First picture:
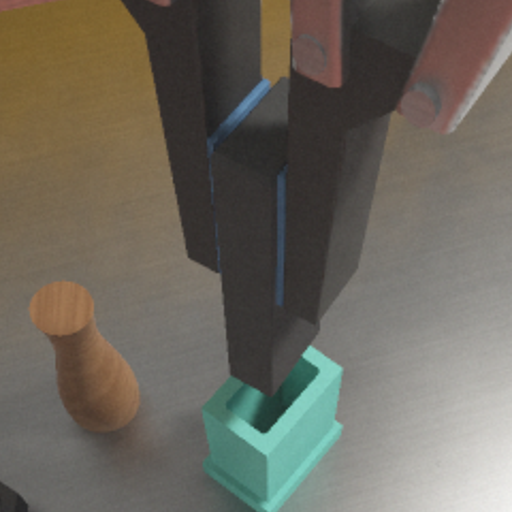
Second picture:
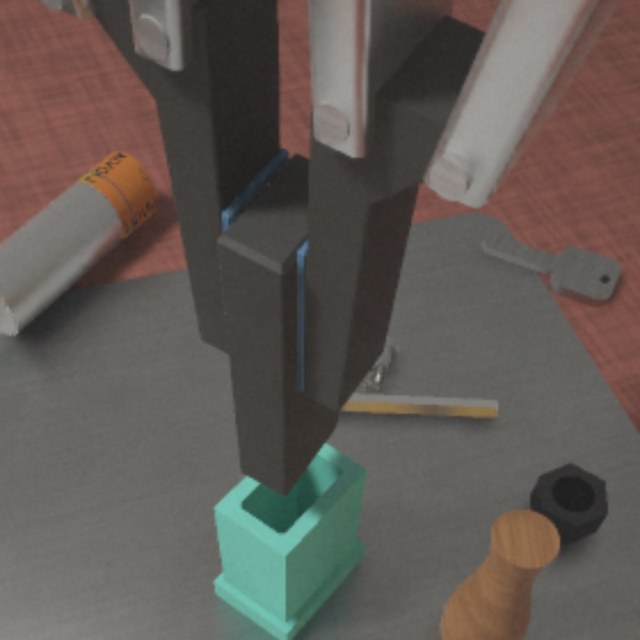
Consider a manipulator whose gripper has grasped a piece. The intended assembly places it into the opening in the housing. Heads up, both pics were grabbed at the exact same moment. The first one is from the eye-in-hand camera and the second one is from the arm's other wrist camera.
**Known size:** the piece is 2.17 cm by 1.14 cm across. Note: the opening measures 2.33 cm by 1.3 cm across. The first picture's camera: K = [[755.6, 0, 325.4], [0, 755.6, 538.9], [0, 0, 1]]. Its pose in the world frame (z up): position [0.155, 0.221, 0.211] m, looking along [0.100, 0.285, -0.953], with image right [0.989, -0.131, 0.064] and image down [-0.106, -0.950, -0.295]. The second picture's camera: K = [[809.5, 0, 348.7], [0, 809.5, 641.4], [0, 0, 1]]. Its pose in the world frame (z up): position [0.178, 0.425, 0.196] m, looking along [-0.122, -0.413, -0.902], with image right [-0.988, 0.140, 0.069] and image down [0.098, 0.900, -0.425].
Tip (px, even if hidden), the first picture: (275, 354)
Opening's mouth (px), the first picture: (273, 387)
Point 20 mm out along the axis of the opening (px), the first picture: (273, 344)
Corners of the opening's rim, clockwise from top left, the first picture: (281, 341), (321, 370), (264, 436), (223, 405)
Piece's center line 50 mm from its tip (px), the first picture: (276, 182)
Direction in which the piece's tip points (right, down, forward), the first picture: [-0.07, 0.36, 0.93]
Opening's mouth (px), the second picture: (291, 488)
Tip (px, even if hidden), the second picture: (289, 450)
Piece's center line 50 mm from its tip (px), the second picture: (289, 267)
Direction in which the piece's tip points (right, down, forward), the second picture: [-0.07, 0.36, 0.93]
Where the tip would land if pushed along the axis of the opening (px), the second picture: (289, 490)
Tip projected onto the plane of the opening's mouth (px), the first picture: (275, 385)
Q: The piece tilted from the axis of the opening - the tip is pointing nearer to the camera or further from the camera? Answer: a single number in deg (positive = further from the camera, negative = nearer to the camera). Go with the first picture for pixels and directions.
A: -4
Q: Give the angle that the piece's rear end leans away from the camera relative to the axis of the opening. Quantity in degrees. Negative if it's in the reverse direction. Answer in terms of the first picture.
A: 4
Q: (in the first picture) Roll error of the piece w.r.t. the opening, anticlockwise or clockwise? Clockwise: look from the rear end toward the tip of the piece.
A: Anticlockwise
